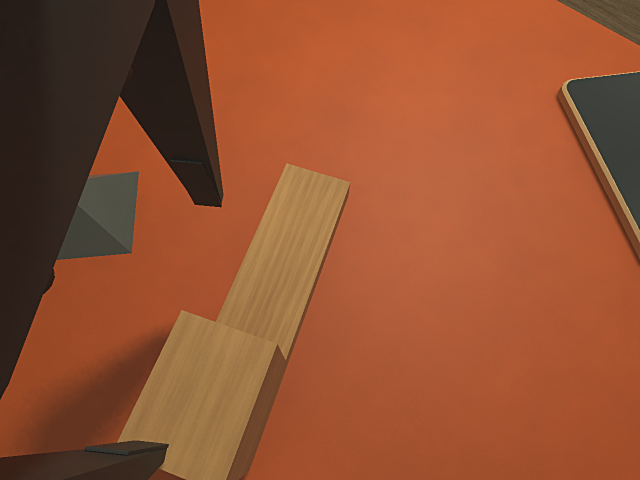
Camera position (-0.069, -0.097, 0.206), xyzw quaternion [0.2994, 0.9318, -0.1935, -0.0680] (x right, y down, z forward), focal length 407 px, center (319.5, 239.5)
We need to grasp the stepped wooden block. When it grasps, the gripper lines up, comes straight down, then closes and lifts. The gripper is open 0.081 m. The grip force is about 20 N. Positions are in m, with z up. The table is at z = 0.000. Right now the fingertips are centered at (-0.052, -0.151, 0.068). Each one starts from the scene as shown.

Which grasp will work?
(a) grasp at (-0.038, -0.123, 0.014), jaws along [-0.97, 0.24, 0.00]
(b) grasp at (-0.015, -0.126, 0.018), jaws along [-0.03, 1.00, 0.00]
(a)
